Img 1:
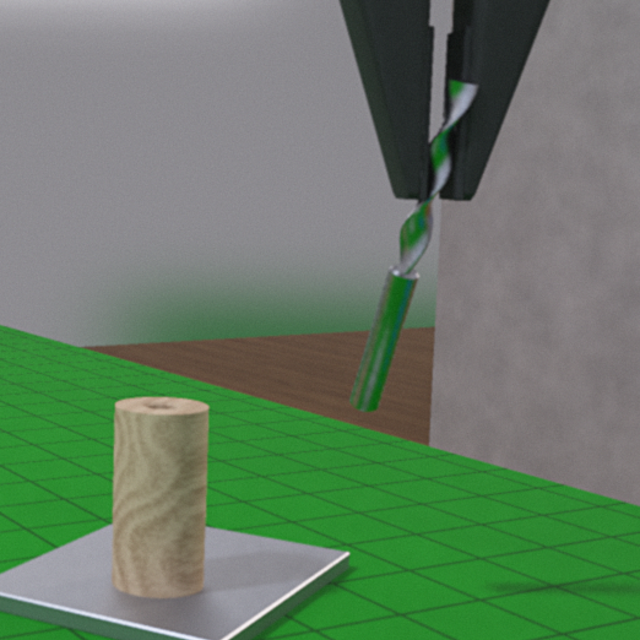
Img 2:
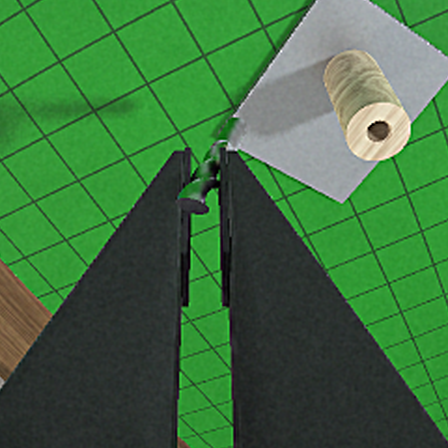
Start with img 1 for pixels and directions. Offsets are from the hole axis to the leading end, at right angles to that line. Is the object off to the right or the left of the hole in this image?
The right
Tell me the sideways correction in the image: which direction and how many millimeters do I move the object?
Left, 40.9 mm
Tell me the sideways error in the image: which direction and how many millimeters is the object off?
Right, 40.9 mm
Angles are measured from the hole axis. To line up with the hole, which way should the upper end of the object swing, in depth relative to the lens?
Away from the lens
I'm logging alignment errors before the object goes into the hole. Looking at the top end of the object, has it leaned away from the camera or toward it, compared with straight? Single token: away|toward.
toward
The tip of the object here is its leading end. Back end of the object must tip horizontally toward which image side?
Left
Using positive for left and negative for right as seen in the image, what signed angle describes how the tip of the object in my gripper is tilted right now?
11°
